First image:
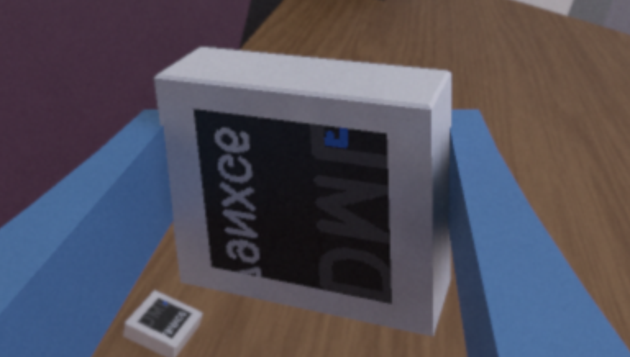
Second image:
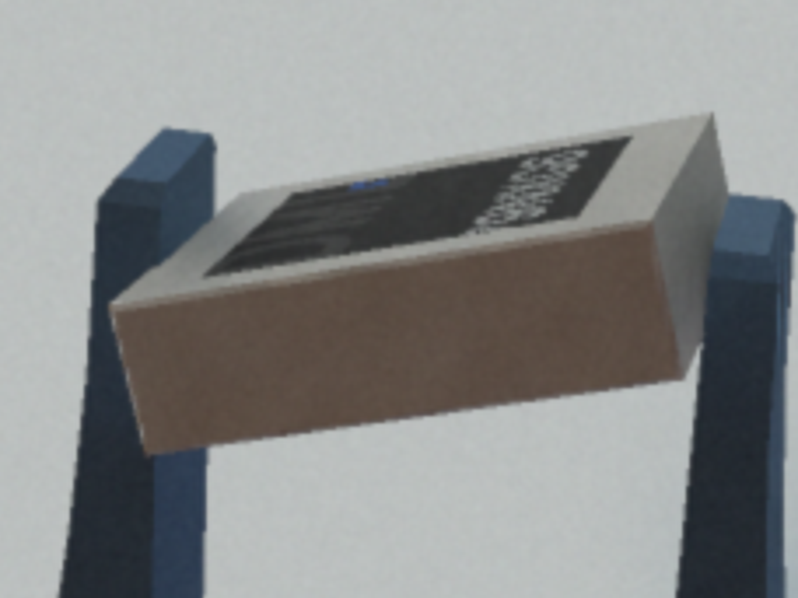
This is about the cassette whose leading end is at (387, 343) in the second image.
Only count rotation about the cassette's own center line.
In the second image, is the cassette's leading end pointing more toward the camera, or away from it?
toward
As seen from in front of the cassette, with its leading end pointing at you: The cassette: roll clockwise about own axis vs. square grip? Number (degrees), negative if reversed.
-17
